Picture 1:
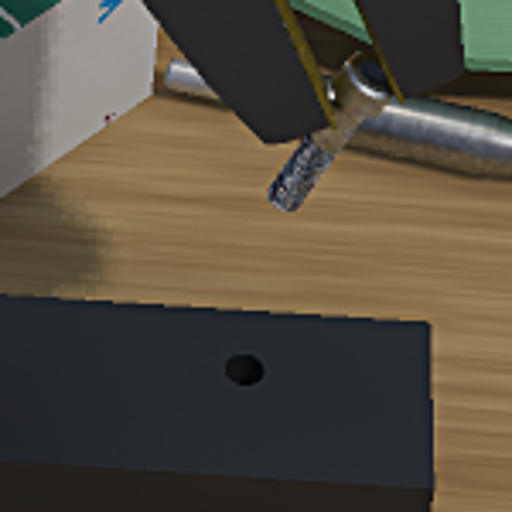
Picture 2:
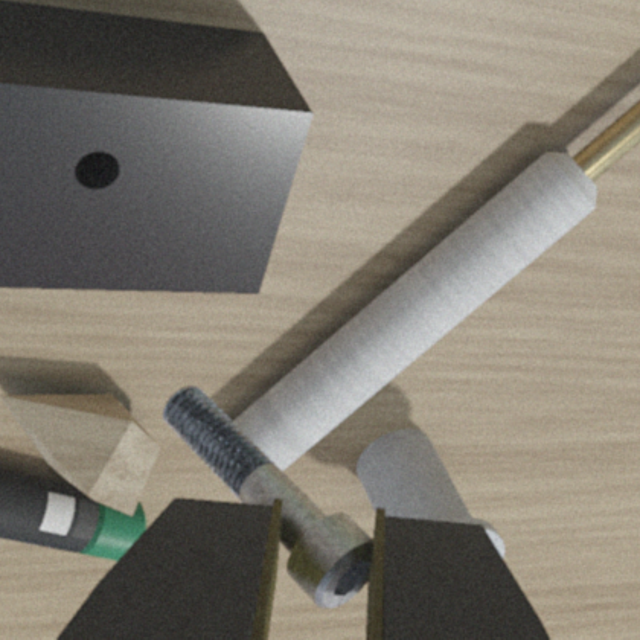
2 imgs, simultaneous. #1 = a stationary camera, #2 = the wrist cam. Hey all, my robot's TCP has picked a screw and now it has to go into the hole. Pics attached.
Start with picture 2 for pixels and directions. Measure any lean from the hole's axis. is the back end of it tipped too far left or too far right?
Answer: right
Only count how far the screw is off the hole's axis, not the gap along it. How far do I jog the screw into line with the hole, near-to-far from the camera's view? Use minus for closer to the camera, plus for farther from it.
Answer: -3 mm
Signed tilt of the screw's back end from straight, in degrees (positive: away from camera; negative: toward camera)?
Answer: +7°
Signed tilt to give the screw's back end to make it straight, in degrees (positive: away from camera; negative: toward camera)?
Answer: -7°
